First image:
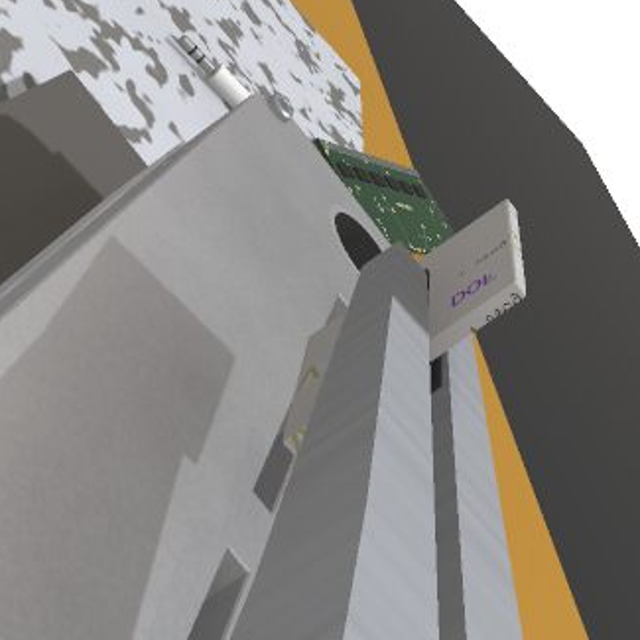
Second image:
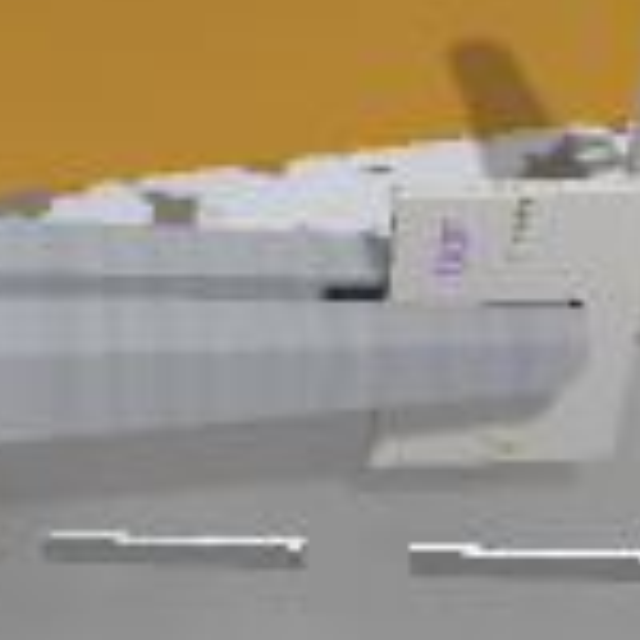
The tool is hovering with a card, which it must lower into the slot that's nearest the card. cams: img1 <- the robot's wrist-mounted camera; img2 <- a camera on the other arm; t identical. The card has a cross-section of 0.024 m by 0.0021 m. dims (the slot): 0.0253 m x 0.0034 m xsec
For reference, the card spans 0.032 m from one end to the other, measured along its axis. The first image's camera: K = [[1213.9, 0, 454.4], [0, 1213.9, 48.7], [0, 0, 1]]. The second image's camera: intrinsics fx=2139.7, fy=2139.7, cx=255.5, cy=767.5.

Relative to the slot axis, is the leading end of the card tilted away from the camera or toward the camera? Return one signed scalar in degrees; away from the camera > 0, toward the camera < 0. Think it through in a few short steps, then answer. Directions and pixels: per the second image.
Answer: If it were straight, the card would be seen about 48° from end-on
It's seen about 48° from end-on
Its tail end leans 48 - 48 = 0°
Answer: 0

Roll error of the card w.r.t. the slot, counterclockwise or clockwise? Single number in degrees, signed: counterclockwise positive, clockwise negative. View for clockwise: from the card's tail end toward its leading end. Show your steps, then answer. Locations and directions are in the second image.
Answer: Across its leading end, its midline runs from [370, 460] to [608, 452]
Matched to the slot, that would run from [369, 452] to [610, 461]
So it's rolled about 6° counterclockwise
Answer: 6

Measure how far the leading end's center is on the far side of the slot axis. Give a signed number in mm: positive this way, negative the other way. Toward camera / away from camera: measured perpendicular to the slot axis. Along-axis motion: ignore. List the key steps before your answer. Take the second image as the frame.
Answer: The second image: leading end at [489, 456], slot at [538, 564]
The first image: leading end at [300, 392], slot at [285, 448]
Let g be the gap along the axis, d the offset away from the second image's camera, and s the offset to the right in the second image
s ≈ -6.6 mm
In the second image it looks 9.7 mm out along the axis: 0.71 g + 0.7 d + 0.01 s = 9.7
In the first image it looks -4.4 mm across the axis (down is positive): -0.99 d - 0.11 s = -4.4
Solving: g = 8.7 mm, d = 5.2 mm
Answer: 5.2

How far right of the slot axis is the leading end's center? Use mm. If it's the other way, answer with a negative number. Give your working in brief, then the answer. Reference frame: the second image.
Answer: Leading end at [489, 456], slot at [538, 564]
Gap along the axis ≈ 8.7 mm
Pushed straight in, it lands at [479, 519]
Its miss has a component of 64.9 px left
Scale that way ≈ 9.89 px/mm
Offset = 64.9 / 9.89 = 6.6 mm
Answer: -6.6
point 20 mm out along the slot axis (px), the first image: [411, 361]
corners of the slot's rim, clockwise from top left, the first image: [296, 392], [311, 412], [272, 513], [253, 490]
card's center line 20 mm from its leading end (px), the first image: [433, 300]
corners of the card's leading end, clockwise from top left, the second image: [368, 453], [606, 445], [610, 459], [371, 467]
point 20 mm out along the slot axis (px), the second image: [566, 413]
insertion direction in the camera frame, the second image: [-0.03, 0.63, 0.77]
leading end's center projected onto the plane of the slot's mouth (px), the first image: [244, 431]

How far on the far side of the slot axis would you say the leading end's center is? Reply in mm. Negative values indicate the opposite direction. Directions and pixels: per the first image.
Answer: -7.0

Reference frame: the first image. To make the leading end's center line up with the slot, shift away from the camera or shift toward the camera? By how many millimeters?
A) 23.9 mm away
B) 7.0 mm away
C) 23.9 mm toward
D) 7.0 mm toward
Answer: B

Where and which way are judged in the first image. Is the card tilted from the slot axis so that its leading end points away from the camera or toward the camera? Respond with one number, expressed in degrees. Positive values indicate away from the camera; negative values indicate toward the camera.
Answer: 0
